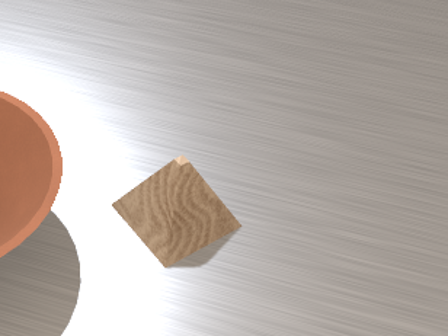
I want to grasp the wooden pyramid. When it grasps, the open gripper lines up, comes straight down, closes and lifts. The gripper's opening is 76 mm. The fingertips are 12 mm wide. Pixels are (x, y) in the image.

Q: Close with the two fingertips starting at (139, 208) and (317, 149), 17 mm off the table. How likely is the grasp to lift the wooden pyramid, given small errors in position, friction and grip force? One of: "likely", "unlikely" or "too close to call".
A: too close to call
